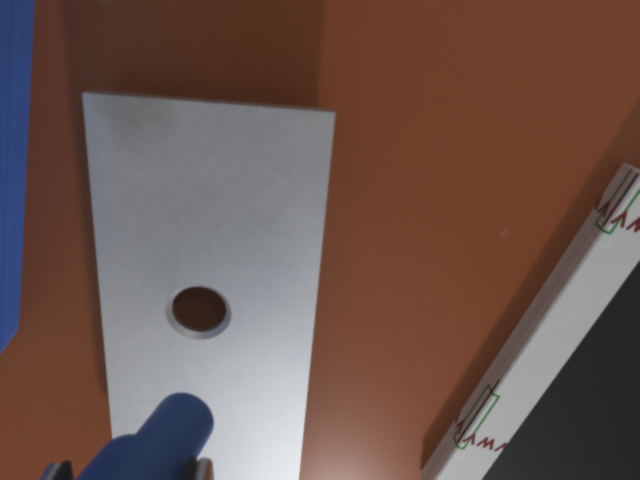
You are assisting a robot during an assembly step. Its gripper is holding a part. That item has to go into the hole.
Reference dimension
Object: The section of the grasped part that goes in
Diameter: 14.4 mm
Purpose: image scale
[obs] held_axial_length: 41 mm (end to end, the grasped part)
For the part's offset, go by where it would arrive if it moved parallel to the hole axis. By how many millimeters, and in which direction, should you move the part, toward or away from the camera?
10.8 mm toward the camera

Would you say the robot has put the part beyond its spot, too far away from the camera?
Yes

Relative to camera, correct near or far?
Near

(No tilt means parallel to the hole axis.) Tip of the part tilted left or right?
Right

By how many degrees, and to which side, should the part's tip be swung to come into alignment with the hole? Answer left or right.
13.3 degrees, left

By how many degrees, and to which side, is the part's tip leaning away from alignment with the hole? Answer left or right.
13.3 degrees, right

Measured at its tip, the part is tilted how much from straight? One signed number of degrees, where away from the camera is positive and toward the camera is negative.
+9.5°

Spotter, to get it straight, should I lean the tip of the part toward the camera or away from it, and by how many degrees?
Toward the camera, 9.5°

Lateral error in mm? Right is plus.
3.4 mm

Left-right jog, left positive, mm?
3.4 mm
